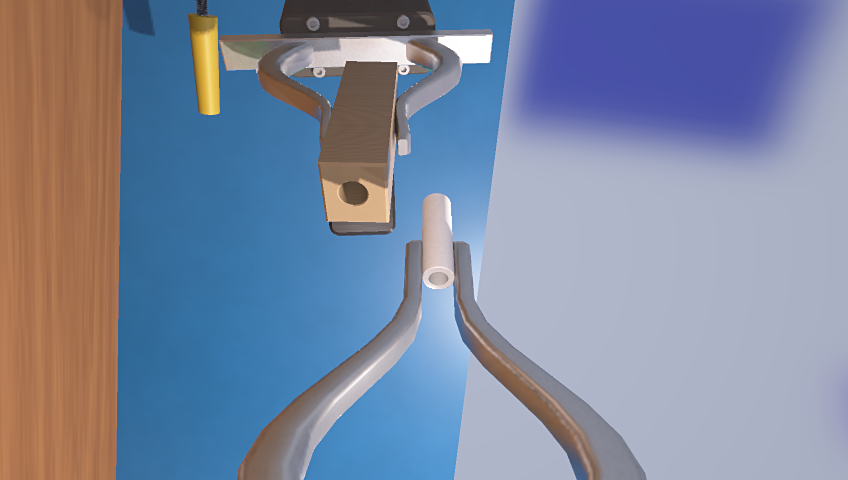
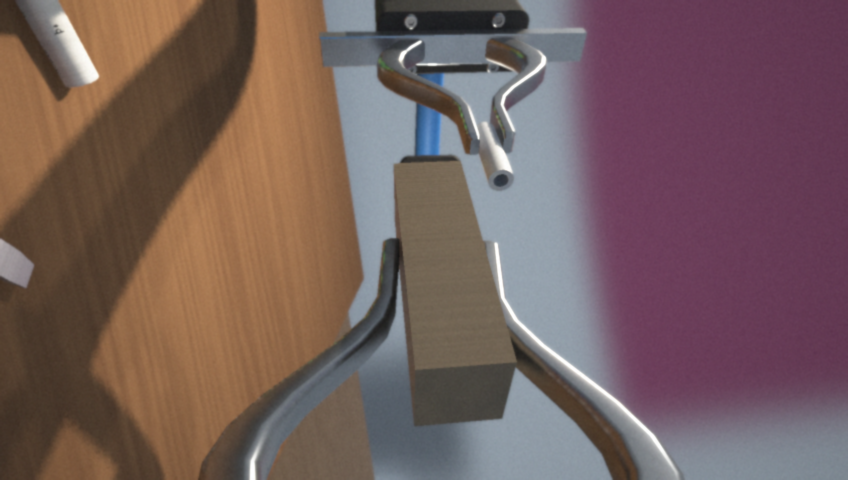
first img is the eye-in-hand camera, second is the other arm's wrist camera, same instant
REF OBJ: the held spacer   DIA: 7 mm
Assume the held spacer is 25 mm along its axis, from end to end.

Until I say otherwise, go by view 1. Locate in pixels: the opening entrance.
[352, 193]
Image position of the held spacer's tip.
[436, 204]
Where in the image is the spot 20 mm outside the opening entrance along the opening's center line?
[343, 248]
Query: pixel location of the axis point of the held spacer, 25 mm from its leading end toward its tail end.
[438, 277]
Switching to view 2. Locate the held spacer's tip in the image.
[501, 180]
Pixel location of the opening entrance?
[424, 192]
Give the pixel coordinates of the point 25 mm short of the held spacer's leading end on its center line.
[483, 132]
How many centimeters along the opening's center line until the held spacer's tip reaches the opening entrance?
0.30 cm
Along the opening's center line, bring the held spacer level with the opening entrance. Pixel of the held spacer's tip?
[503, 187]
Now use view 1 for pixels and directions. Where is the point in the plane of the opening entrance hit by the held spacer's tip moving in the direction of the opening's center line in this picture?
[436, 197]
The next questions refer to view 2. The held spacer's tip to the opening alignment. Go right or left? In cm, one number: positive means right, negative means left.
-2.04
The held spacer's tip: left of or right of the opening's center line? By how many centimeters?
right, 2.04 cm
